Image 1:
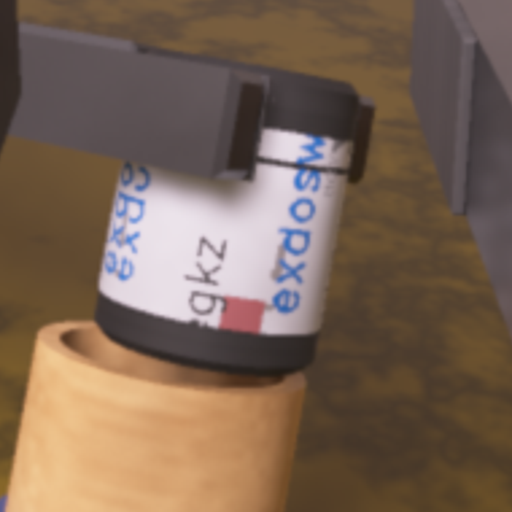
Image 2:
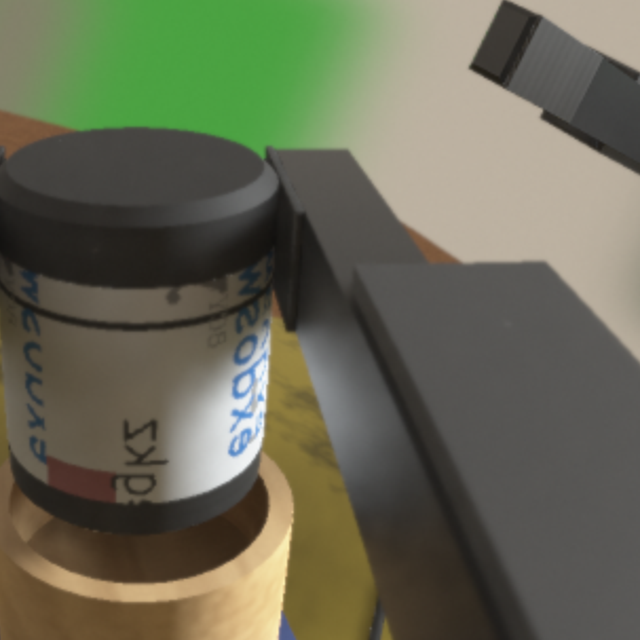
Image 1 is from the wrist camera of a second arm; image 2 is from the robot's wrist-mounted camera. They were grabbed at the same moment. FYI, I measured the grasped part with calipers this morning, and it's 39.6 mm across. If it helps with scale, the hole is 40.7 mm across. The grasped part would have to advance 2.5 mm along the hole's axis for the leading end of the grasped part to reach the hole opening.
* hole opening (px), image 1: [172, 355]
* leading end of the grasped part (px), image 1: [202, 348]
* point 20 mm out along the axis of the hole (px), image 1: [192, 243]
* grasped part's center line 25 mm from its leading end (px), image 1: [227, 207]
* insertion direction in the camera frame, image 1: [-0.18, 0.98, -0.06]
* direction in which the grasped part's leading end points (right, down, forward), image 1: [-0.18, 0.98, -0.06]
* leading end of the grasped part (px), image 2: [135, 464]
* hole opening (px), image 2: [139, 496]
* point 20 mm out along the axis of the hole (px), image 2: [139, 388]
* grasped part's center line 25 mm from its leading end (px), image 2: [135, 327]
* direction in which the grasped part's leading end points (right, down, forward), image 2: [0.00, 0.95, 0.32]
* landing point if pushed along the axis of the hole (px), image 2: [135, 477]
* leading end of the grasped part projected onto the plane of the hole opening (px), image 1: [199, 362]
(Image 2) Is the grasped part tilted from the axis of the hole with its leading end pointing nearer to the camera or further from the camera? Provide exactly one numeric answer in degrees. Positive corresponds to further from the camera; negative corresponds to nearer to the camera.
0.0
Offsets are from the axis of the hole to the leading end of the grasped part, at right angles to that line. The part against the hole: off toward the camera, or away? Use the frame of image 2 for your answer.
away
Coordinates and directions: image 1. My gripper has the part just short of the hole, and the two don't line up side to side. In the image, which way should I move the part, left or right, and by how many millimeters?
Left, 5.0 mm
